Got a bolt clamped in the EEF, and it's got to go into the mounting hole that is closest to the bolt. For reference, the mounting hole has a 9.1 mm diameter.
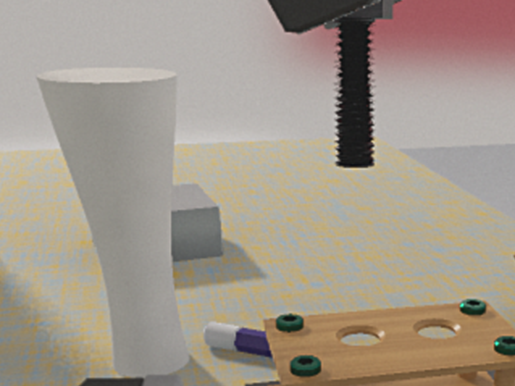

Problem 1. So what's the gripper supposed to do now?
Tilt the bolt's rear end 4° closer to the camera, pivoting on its bottom. Shift the bolt 0.12 cm right and 0.52 cm farther from the camera. Then push it straight in.
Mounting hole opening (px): x=360, y=335
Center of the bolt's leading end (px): x=354, y=165
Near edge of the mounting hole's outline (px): x=360, y=343
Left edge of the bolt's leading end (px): x=335, y=165
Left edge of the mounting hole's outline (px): x=340, y=335
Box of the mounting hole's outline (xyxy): [340, 327, 380, 343]
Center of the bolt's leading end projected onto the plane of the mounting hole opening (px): x=354, y=345
